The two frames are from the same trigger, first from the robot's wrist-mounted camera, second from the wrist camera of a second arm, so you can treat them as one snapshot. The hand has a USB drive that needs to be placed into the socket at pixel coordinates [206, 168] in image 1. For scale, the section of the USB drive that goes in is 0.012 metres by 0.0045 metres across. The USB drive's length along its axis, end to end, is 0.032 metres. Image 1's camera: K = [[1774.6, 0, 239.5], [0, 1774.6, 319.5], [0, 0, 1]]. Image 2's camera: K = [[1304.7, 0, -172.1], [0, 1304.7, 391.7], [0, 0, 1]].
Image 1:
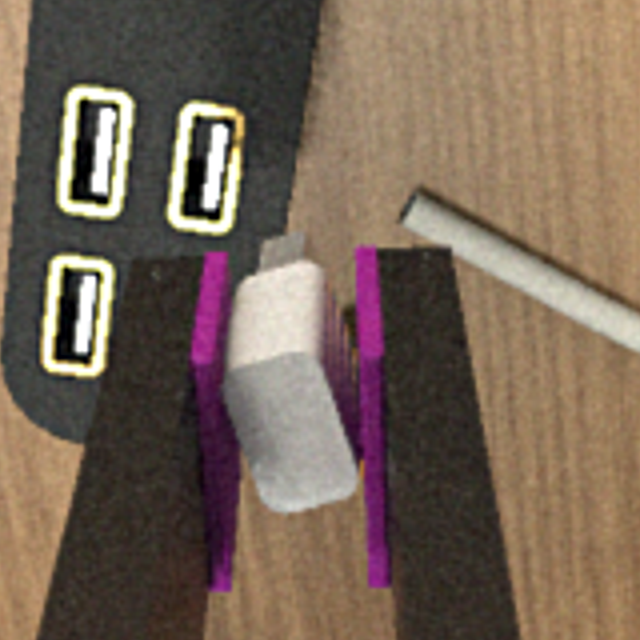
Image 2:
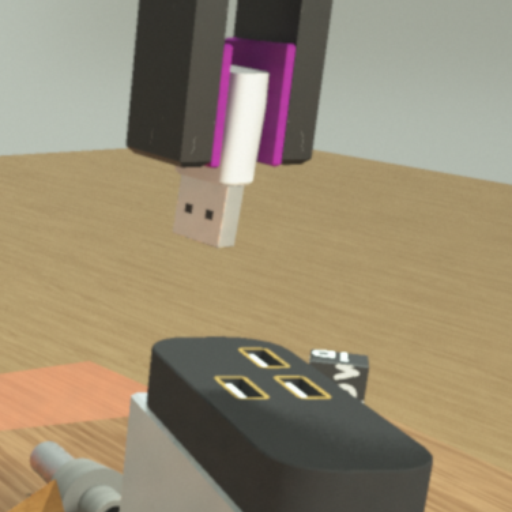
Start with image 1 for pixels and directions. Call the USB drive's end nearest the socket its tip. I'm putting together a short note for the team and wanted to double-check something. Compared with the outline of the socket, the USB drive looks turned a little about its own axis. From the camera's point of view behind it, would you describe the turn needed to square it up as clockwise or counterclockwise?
Clockwise
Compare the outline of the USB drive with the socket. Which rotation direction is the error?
Counterclockwise
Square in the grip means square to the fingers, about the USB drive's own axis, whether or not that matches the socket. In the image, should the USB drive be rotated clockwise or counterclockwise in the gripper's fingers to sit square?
clockwise
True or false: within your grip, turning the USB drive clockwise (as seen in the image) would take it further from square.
False
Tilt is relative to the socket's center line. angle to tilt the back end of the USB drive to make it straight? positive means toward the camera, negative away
-3°
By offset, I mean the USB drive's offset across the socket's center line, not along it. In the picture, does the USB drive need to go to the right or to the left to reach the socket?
It needs to go to the left.
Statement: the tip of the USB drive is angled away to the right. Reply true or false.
true
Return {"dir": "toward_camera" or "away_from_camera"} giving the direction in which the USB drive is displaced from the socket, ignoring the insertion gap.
{"dir": "away_from_camera"}
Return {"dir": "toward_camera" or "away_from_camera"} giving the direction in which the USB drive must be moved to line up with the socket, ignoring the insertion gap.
{"dir": "toward_camera"}
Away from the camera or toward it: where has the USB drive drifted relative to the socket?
Away from it
